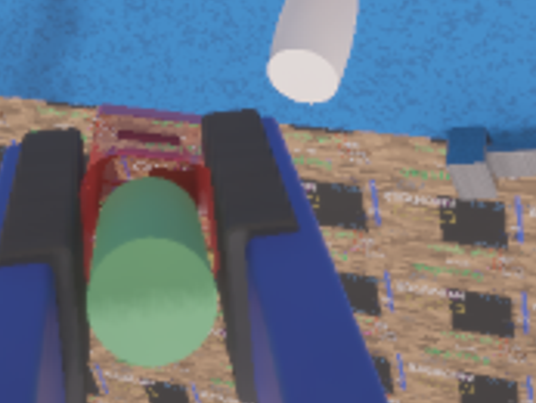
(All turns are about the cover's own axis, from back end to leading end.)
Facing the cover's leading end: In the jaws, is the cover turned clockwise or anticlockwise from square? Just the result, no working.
Anticlockwise
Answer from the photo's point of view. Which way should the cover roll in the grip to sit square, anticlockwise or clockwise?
Anticlockwise
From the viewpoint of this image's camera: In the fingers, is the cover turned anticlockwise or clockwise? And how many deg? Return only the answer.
Clockwise, 12°
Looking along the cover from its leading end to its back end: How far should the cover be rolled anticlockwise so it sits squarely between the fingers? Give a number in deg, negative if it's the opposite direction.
-12
